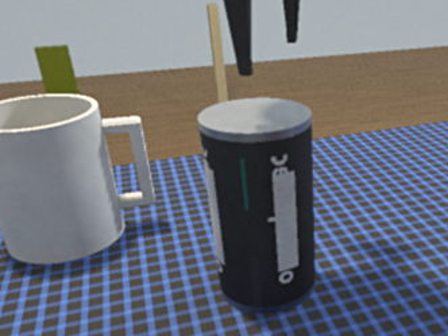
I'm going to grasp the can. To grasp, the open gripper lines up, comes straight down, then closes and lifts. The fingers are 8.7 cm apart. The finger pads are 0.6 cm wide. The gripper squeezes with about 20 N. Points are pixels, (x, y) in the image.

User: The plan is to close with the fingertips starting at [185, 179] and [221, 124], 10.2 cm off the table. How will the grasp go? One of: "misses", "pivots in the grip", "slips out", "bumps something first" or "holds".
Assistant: slips out
